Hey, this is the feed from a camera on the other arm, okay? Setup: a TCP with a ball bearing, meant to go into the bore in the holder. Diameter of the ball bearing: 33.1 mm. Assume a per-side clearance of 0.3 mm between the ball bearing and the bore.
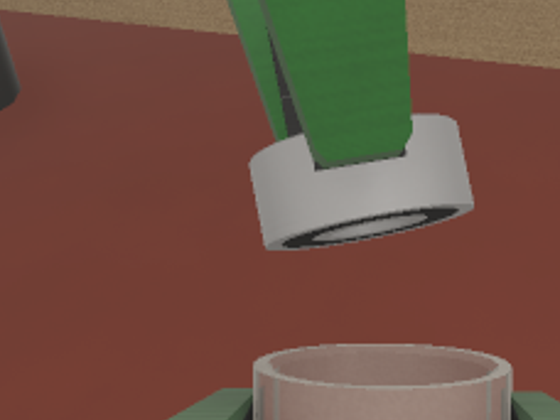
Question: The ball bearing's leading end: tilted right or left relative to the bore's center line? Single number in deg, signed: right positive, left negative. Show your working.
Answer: Leading end at (370, 228)
10 mm back along its center line: (357, 166)
If it were straight, that would be at (371, 163)
The difference has a component of 13.3 px left
At about 6.42 px/mm, that's 13.3 / 6.42 = 2.1 mm
Its rear end leans asin(2.1 / 10) = 12° that way, so its leading end points right
Final answer: 12

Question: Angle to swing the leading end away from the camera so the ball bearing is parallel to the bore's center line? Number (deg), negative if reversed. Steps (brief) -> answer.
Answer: If it were straight, the ball bearing would be seen about 88° from end-on
It's seen about 96° from end-on
Its rear end leans 96 - 88 = 8° away from the camera, so its leading end points toward the camera
Final answer: 8

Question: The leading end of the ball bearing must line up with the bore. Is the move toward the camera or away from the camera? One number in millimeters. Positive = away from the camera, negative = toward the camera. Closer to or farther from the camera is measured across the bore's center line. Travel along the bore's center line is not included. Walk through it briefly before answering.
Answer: Leading end at (370, 228), bore at (382, 363)
Gap along the axis ≈ 20.8 mm
Pushed straight in, it lands at (368, 361)
Its miss has a component of 1.8 px away from the camera
Scale that way ≈ 1.11 px/mm
Offset = 1.8 / 1.11 = 1.6 mm
Final answer: -1.6

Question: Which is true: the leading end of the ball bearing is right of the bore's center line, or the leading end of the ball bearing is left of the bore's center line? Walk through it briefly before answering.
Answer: Leading end at (370, 228), bore at (382, 363)
Gap along the axis ≈ 20.8 mm
Pushed straight in, it lands at (368, 361)
Its miss has a component of 14.1 px left
Scale that way ≈ 6.4 px/mm
Offset = 14.1 / 6.4 = 2.2 mm
Final answer: Left

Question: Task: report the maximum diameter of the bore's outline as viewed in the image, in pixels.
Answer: 217

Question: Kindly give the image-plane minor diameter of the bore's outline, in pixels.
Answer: 38

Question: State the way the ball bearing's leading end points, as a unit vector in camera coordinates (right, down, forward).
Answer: [0.20, 0.98, -0.07]

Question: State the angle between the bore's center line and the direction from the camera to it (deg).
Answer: 80
